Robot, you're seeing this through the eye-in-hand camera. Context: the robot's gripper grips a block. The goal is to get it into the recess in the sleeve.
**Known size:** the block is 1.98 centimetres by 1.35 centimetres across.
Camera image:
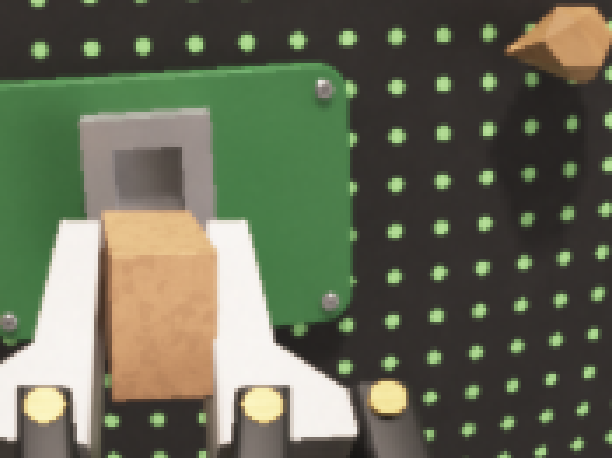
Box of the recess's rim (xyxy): [112, 146, 187, 245]
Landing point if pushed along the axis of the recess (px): [147, 200]
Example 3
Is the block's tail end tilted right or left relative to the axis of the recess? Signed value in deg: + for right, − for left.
5
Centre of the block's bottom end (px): [145, 272]
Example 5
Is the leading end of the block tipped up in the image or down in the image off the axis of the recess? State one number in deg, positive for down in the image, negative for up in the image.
5
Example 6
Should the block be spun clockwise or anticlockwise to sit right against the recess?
anticlockwise
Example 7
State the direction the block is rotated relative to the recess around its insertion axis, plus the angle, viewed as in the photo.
clockwise, 4°
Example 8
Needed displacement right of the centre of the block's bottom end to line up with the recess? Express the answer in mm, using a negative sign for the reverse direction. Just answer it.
0
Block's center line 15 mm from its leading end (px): [155, 298]
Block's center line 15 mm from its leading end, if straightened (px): [145, 307]
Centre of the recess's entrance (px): [149, 196]
